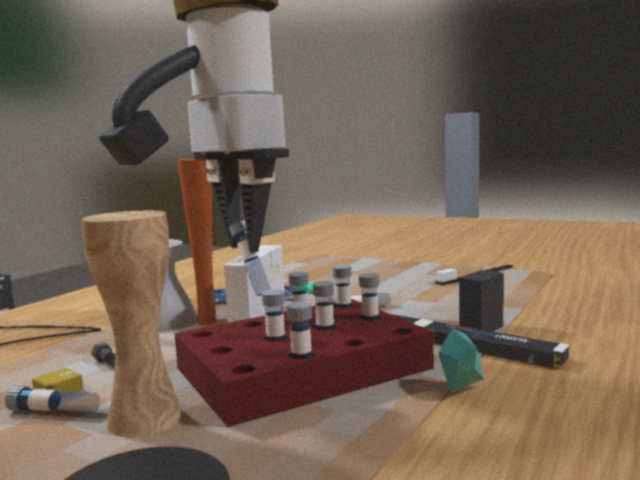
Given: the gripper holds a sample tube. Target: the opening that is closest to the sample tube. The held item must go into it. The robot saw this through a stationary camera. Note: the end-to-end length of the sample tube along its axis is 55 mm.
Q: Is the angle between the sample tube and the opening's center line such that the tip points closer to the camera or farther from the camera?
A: Closer
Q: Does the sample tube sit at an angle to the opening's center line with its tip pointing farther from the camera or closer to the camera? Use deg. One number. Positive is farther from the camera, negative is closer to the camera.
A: -26
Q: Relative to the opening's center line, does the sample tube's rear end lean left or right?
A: Left
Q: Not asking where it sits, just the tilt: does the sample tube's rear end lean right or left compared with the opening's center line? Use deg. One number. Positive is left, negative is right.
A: 16
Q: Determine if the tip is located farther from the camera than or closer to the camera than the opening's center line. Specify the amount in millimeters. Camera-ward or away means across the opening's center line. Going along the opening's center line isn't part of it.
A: Can't tell exactly from this view: probably between 1.0 mm farther and 11.0 mm farther. I'd look again from closer, or from another side.
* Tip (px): (263, 293)
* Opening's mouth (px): (253, 323)
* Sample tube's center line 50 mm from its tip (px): (241, 231)
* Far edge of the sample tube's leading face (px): (264, 294)
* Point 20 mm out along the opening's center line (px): (252, 296)
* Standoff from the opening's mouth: 19.5 mm
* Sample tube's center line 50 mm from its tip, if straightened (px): (259, 225)
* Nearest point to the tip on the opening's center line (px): (252, 297)
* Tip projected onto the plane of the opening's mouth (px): (265, 319)
